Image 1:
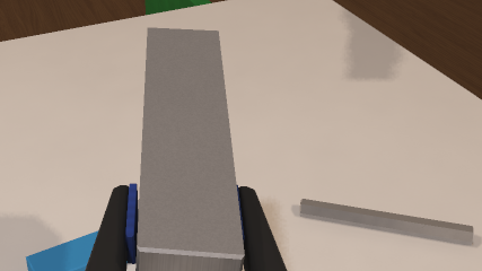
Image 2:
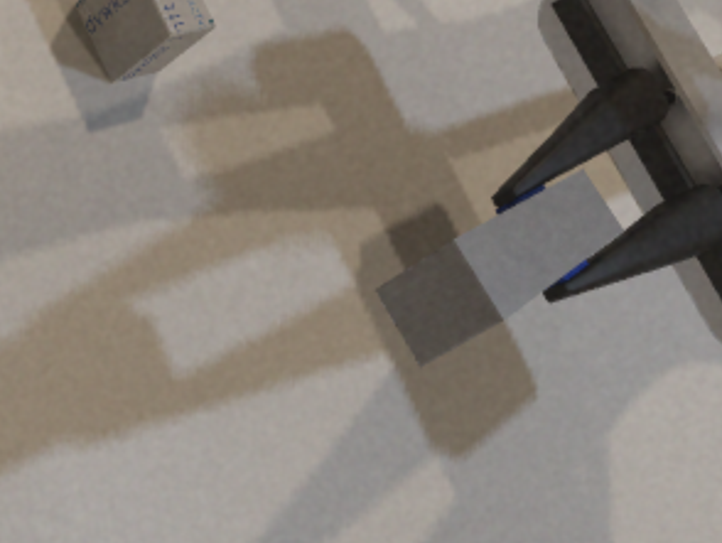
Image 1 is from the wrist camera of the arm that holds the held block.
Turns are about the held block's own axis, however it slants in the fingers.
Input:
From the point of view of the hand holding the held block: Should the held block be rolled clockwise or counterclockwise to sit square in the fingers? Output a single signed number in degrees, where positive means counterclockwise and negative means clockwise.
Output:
5
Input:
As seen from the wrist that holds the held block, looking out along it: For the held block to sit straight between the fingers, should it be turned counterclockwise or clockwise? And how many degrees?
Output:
counterclockwise, 5°
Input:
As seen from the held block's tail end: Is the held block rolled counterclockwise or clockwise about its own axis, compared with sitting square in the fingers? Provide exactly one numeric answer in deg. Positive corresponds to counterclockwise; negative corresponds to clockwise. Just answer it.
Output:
-5
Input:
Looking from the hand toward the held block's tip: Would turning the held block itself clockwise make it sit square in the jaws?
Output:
no
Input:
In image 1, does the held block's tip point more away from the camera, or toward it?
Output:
away
